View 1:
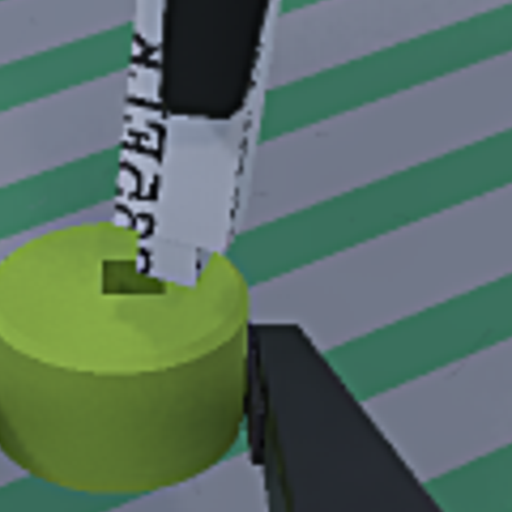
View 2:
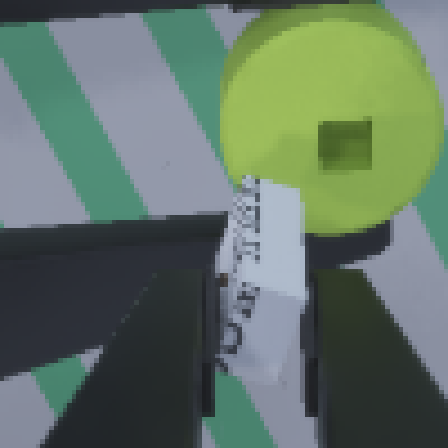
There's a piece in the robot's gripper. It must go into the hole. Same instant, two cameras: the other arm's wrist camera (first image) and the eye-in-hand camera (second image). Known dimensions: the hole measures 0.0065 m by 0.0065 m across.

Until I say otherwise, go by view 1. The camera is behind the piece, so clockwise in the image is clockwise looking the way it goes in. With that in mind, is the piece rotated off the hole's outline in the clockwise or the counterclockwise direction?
It's rotated off in the clockwise direction.
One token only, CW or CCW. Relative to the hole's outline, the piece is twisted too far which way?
CW
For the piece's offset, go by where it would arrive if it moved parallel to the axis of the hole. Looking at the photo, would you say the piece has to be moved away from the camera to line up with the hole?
Yes
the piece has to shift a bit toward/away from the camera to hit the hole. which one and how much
away, 10.8 mm
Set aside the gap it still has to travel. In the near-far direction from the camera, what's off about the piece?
It's too near the camera.
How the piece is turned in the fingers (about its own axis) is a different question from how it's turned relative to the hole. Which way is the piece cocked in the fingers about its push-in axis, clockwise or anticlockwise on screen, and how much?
clockwise, 17°
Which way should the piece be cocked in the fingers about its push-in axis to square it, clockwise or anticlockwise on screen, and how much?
anticlockwise, 17°
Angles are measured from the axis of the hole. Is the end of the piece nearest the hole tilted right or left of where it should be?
left
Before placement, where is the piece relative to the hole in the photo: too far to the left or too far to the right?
It's too far to the right.
